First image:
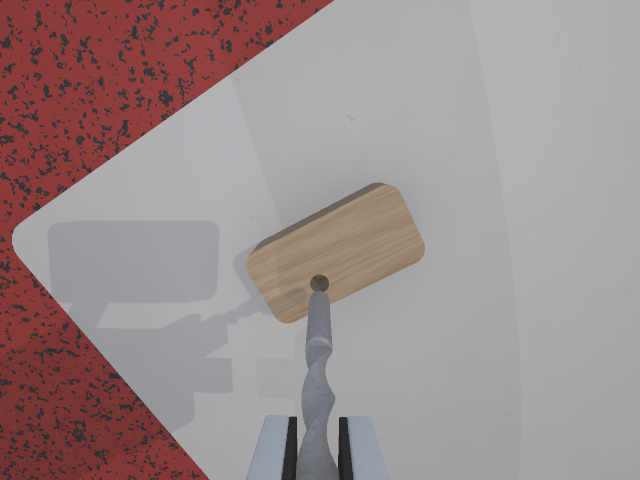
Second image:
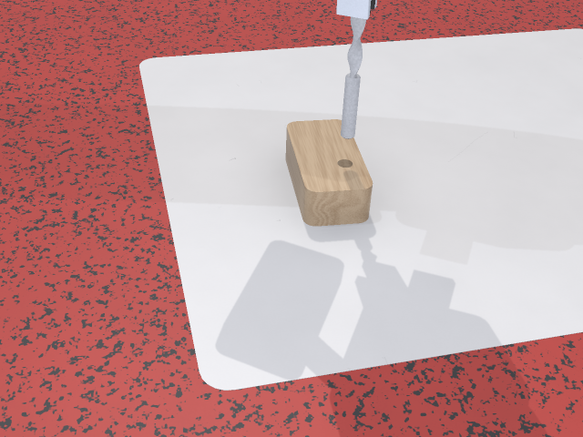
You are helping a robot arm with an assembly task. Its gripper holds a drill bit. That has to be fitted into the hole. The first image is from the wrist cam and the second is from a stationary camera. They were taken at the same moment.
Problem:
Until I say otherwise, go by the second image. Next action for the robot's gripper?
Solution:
It's lined up and straight, so guide it straight in.
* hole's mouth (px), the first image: [319, 283]
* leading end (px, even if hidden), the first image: [319, 299]
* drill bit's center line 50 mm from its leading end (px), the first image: [318, 380]
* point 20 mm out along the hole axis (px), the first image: [319, 301]
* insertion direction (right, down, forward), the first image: [0.00, -0.22, 0.98]
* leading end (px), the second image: [347, 136]
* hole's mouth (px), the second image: [345, 163]
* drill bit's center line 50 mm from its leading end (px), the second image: [355, 51]
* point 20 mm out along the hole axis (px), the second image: [347, 132]
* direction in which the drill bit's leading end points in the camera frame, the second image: [-0.04, 0.79, 0.61]
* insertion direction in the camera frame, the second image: [-0.04, 0.79, 0.61]
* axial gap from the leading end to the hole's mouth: 17.9 mm
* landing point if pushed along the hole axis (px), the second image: [345, 163]
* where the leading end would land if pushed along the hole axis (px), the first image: [319, 283]
